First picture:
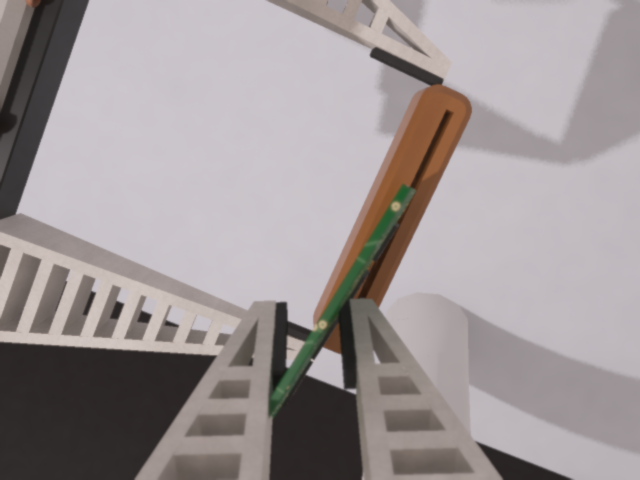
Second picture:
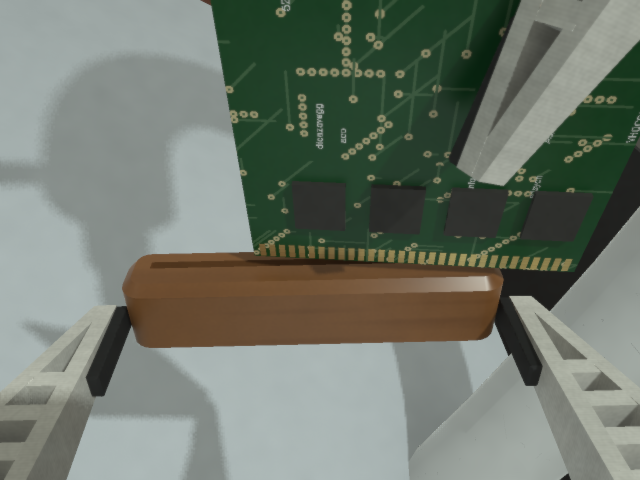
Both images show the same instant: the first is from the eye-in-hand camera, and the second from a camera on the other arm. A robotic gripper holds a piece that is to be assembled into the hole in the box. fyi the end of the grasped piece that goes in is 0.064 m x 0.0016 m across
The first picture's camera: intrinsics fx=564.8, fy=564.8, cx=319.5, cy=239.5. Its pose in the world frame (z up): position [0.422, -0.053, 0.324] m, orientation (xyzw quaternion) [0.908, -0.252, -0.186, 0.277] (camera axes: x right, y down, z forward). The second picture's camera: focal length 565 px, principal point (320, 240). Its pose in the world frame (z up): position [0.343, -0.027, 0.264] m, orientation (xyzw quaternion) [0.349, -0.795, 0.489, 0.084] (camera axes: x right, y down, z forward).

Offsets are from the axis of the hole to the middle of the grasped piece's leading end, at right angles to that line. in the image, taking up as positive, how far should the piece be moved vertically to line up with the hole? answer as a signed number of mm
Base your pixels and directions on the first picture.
+18.2 mm
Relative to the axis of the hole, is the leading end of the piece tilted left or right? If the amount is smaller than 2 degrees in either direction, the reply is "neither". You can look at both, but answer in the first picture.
right
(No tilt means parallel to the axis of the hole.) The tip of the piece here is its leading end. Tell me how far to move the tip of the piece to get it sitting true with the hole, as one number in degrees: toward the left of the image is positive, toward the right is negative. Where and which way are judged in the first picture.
11°
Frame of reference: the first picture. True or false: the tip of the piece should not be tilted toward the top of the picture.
False
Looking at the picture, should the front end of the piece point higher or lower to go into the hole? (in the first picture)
higher
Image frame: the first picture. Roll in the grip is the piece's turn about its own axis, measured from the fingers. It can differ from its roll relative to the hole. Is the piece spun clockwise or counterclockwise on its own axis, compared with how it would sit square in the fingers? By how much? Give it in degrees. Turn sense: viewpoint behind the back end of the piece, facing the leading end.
clockwise, 32 degrees
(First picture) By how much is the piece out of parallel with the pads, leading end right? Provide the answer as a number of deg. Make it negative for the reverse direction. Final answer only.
11
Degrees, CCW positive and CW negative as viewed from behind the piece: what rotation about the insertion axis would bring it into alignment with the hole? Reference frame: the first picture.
7°
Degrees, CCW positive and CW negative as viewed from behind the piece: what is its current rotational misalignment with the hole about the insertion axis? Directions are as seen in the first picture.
-7°
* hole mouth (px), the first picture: (397, 222)
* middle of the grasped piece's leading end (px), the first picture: (350, 290)
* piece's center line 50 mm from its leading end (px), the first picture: (316, 335)
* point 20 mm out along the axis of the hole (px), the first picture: (410, 236)
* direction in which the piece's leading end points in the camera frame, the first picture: [0.18, -0.08, 0.98]
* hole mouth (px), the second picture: (304, 262)
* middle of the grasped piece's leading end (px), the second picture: (410, 261)
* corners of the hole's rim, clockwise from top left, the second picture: (154, 262), (452, 255), (454, 261), (152, 268)
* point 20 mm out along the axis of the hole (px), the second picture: (301, 178)
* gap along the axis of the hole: 2.7 mm
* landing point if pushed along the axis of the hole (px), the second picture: (409, 271)
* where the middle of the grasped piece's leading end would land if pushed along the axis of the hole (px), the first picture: (350, 287)
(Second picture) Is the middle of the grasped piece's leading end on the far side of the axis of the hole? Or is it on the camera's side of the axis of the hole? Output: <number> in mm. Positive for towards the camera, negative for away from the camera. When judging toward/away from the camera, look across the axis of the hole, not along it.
2.1
